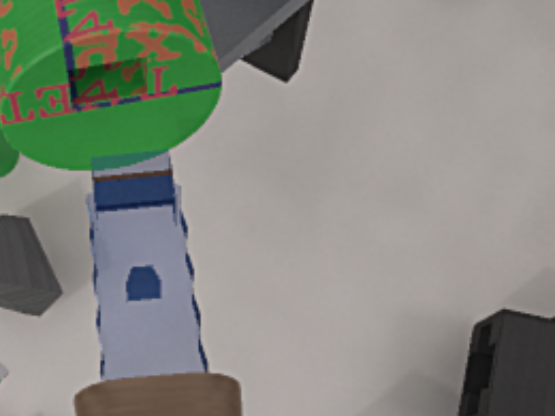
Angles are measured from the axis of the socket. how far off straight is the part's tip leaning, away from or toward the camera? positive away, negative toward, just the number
+2°
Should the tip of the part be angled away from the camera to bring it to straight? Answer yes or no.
no
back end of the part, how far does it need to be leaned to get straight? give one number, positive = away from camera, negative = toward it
+2°
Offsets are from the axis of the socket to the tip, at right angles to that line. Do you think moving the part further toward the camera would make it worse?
No
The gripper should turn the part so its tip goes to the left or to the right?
So the tip goes to the left.
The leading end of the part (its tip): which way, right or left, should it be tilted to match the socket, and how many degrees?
Left, 5°
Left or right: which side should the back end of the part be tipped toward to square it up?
Right
